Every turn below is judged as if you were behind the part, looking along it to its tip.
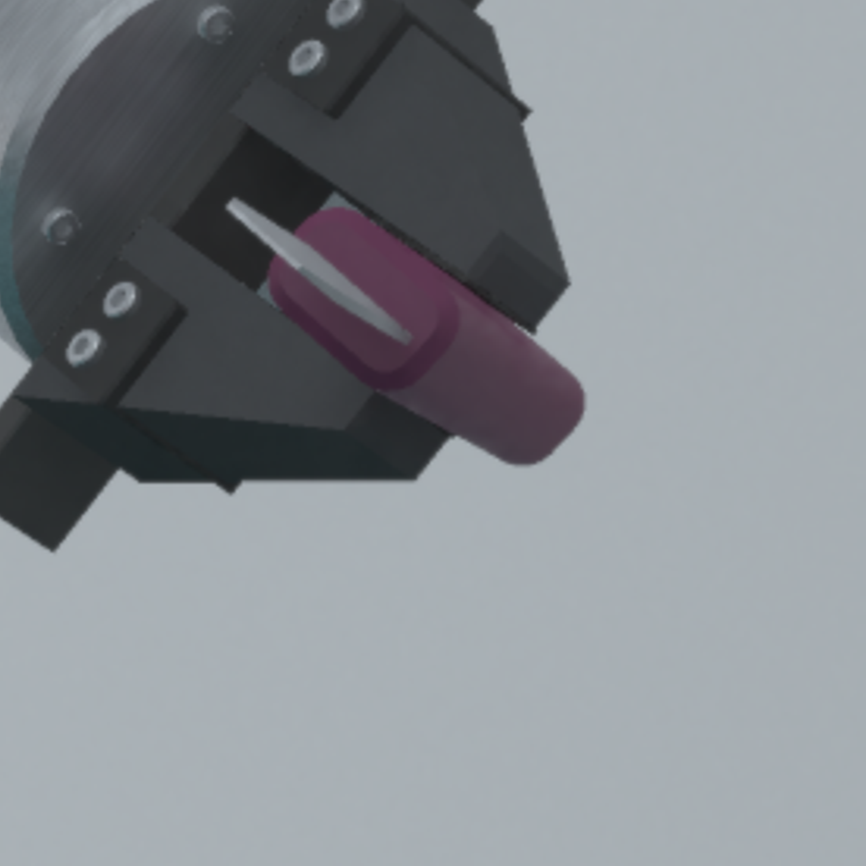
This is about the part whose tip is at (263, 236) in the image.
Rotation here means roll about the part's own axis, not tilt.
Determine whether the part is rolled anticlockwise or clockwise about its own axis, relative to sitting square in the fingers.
Anticlockwise

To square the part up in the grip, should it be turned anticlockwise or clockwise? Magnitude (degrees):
Clockwise, 5 deg
